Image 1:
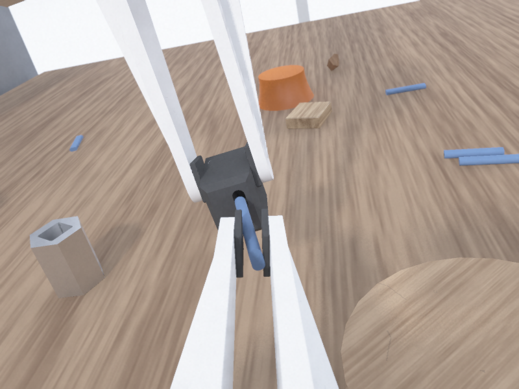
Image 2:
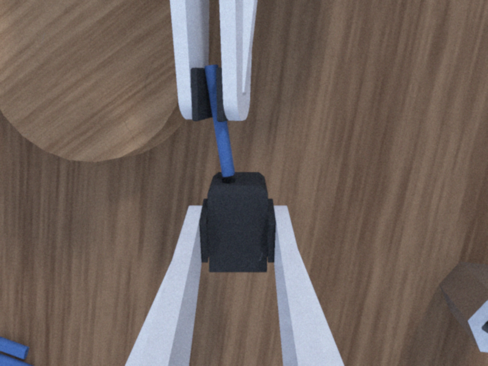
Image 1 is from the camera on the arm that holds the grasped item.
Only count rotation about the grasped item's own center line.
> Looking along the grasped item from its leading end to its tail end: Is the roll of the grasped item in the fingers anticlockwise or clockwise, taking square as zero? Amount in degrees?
13 degrees clockwise

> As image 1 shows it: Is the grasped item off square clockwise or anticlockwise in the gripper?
anticlockwise

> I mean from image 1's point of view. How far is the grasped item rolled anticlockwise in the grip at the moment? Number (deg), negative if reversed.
13
